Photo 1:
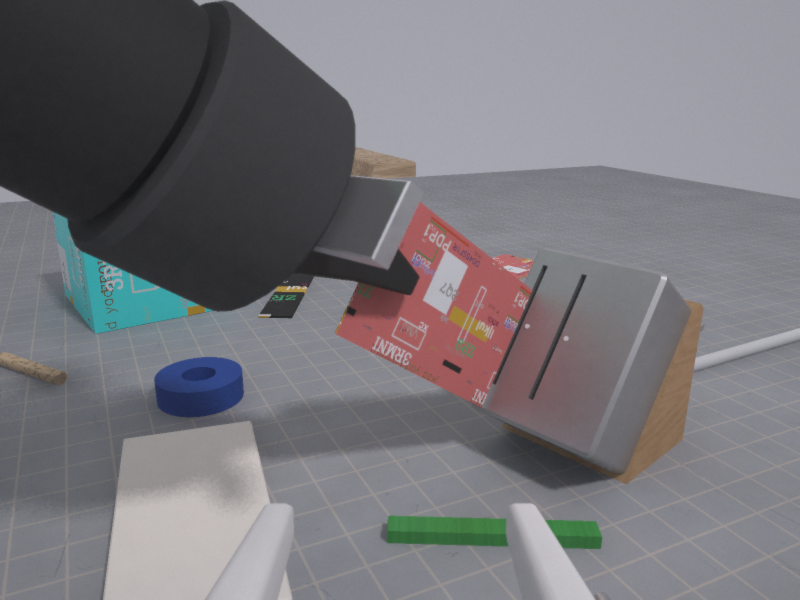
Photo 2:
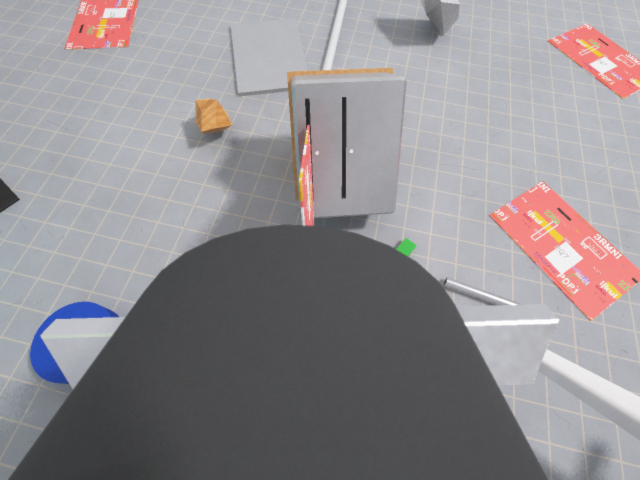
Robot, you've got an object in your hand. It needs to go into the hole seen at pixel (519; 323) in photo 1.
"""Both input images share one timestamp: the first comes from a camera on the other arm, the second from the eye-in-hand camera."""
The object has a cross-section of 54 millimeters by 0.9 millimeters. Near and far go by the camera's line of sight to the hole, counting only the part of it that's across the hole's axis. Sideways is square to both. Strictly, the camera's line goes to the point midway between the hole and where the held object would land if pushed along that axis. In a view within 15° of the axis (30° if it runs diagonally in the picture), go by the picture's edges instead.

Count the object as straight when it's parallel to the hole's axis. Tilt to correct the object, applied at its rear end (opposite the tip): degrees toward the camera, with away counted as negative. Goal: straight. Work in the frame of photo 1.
4°

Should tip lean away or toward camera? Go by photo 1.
away

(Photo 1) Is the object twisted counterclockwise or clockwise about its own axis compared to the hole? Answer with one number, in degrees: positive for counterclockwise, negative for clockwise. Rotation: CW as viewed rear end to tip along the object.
1
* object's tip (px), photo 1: [506, 348]
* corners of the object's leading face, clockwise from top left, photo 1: [529, 292], [531, 293], [483, 404], [481, 403]
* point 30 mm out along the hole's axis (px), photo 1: [484, 297]
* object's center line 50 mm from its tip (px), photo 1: [434, 301]
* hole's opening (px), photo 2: [309, 153]
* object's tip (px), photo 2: [311, 175]
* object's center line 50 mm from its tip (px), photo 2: [308, 213]
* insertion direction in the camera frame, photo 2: [-0.08, -0.49, 0.87]
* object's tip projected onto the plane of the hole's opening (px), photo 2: [310, 174]
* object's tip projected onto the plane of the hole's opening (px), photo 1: [508, 349]
